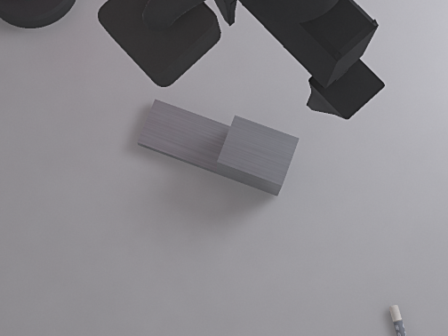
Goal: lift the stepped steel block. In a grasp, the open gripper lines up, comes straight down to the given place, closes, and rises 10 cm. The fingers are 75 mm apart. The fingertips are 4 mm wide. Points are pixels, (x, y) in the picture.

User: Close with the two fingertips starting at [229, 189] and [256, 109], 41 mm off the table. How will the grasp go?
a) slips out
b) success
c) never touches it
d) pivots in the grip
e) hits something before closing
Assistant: b
